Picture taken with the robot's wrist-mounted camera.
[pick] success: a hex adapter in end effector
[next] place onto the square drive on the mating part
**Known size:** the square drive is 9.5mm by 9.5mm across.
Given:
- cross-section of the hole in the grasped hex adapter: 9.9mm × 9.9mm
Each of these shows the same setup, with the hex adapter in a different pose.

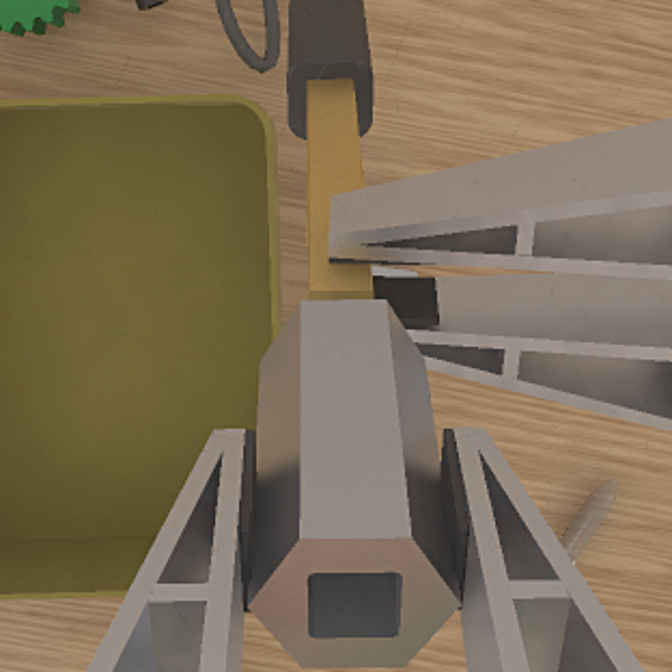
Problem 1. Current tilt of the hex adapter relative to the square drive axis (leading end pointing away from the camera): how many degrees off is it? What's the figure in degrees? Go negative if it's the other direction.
0
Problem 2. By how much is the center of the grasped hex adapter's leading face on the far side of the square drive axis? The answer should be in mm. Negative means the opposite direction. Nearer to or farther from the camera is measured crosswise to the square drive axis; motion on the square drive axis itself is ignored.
0
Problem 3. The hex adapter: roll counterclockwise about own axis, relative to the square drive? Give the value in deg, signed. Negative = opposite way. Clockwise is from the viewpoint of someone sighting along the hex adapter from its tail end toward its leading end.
0
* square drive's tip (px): (340, 318)
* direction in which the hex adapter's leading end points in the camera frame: [-0.01, -0.56, 0.83]

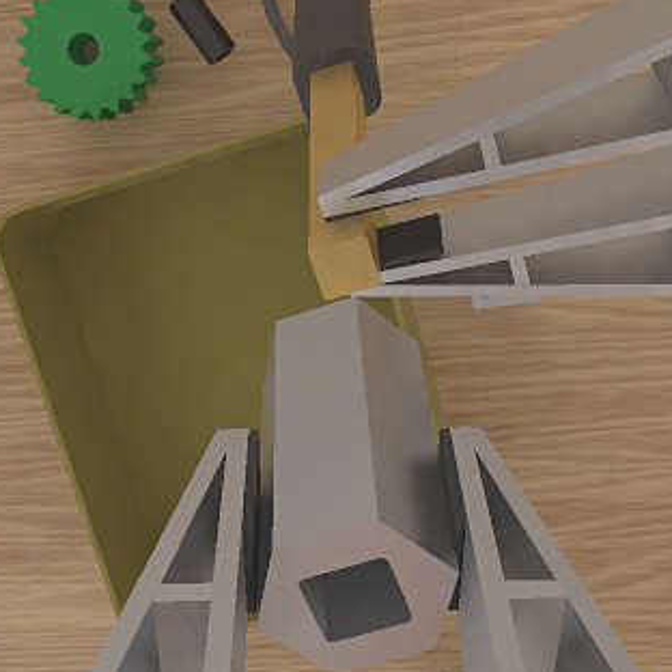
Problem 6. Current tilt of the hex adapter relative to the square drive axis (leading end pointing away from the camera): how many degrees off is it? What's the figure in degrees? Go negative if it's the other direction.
1
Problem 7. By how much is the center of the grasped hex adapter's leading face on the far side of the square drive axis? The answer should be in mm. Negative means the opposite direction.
0
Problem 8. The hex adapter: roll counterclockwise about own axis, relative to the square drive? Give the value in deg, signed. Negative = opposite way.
2
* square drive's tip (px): (344, 268)
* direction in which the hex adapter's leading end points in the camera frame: [-0.02, -0.53, 0.85]

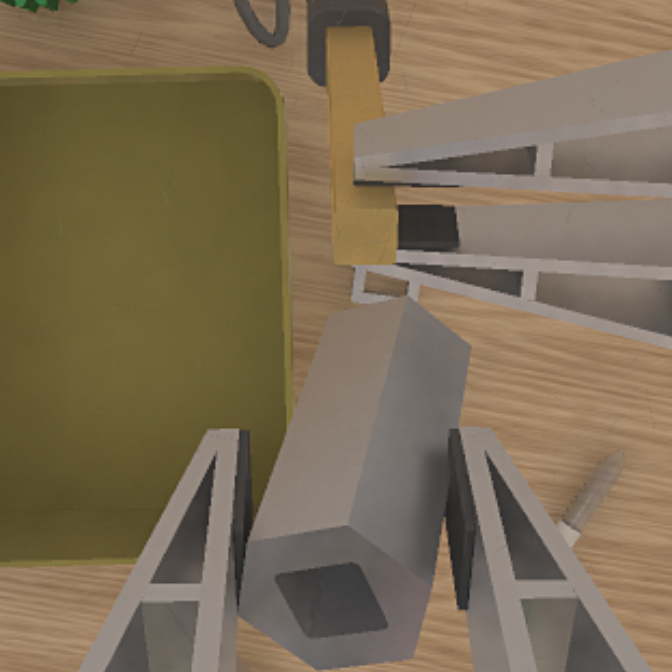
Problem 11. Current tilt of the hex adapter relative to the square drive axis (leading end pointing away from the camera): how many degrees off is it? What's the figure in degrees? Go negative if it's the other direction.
2
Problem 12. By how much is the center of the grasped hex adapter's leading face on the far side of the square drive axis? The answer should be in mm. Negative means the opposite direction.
7
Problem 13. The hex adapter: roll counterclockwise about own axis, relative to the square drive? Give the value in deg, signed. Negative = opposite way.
22
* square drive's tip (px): (365, 237)
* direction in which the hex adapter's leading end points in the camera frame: [0.20, -0.54, 0.81]

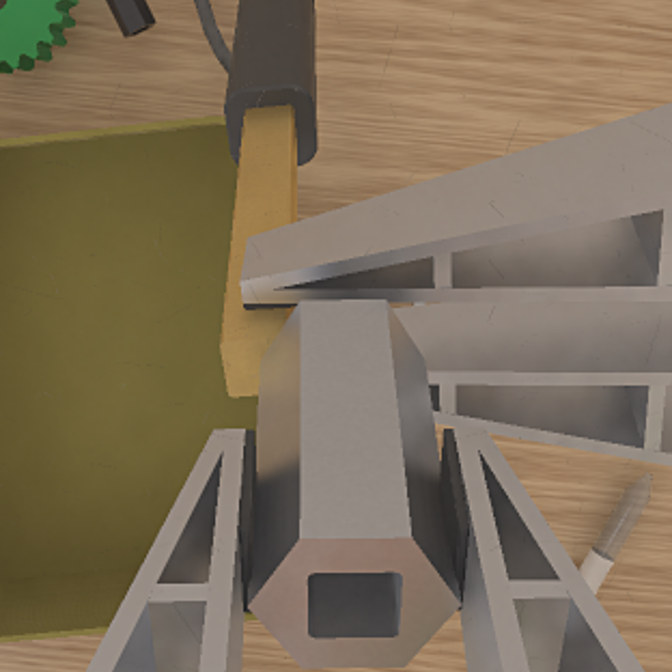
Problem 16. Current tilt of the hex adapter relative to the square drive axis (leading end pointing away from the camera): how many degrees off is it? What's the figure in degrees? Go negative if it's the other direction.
0
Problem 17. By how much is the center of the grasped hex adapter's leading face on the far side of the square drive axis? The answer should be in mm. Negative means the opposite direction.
-2
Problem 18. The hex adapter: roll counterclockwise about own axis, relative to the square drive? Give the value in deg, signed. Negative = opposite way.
-5
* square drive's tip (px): (258, 367)
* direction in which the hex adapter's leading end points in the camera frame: [-0.01, -0.56, 0.83]

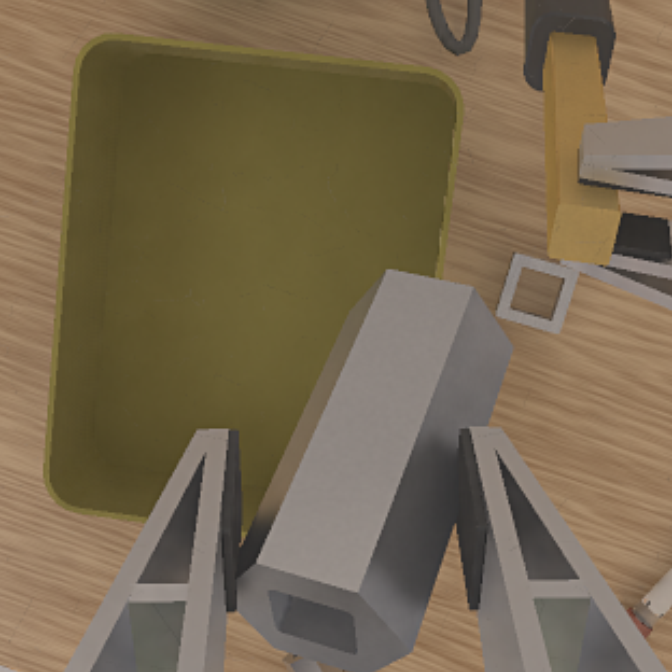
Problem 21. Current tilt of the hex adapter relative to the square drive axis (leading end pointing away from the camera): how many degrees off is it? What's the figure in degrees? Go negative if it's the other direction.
-16
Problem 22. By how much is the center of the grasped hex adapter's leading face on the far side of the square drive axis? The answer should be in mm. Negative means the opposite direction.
-2
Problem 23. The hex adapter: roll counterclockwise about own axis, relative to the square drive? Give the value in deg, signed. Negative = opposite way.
4
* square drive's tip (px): (583, 234)
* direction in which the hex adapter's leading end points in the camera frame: [0.34, -0.72, 0.60]

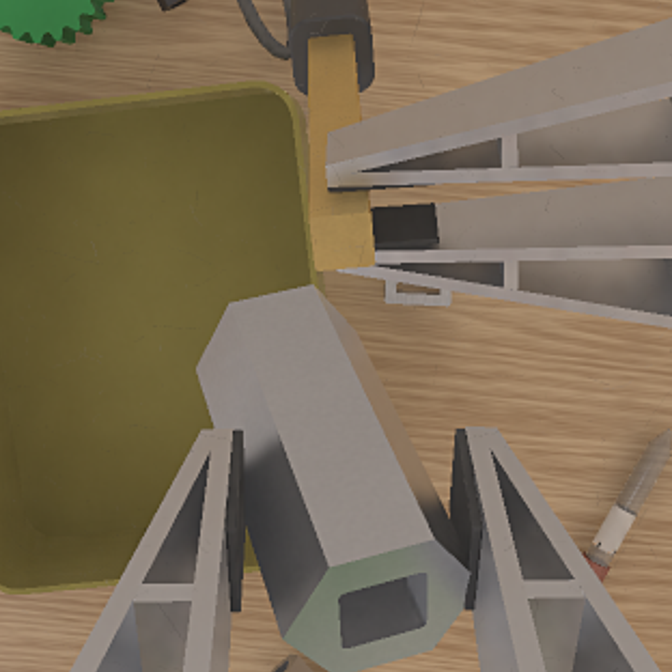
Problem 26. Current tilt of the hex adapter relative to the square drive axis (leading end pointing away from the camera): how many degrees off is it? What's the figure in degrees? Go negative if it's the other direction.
-6
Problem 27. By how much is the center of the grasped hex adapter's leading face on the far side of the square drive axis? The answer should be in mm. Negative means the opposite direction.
2
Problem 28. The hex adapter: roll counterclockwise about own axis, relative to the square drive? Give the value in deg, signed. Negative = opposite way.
-2
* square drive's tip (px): (342, 242)
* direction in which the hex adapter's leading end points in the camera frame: [-0.28, -0.62, 0.74]

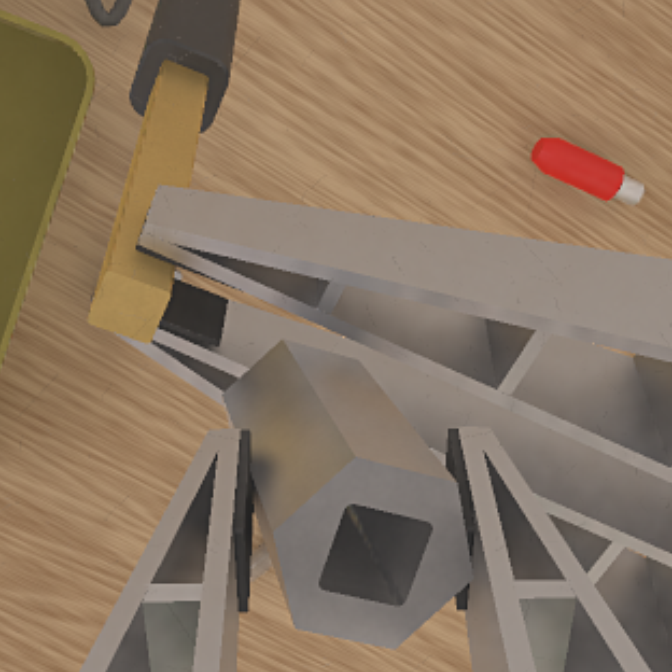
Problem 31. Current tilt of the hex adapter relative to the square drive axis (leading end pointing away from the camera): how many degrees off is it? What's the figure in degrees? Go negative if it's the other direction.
20
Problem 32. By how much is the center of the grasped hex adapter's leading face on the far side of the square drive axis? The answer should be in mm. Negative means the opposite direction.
9
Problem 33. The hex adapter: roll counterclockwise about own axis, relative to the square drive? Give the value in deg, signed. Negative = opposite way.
3
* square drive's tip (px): (128, 308)
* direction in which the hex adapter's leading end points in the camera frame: [-0.19, -0.26, 0.95]

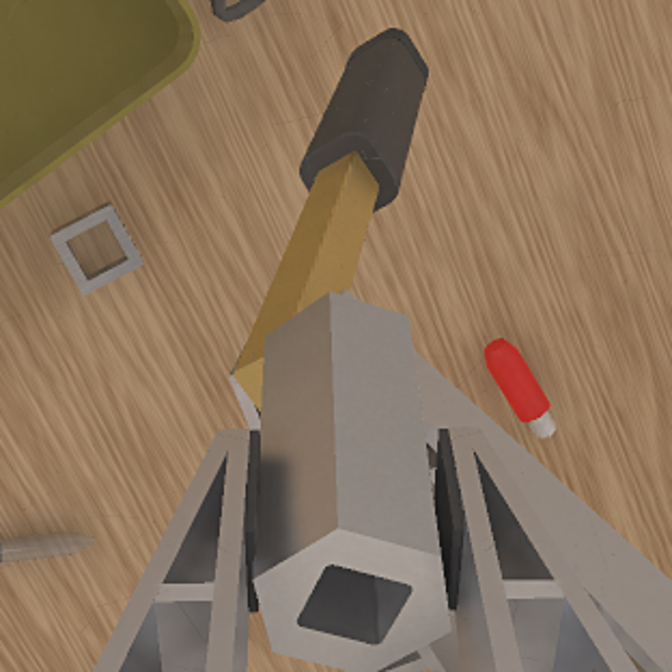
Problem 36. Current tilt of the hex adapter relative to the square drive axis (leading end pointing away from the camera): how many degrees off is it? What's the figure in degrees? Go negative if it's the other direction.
-2
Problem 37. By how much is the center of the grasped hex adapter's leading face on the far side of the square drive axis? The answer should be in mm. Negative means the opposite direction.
-9
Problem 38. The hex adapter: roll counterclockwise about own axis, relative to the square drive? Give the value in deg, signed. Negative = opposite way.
35
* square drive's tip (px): (276, 385)
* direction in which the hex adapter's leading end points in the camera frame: [-0.01, -0.56, 0.83]
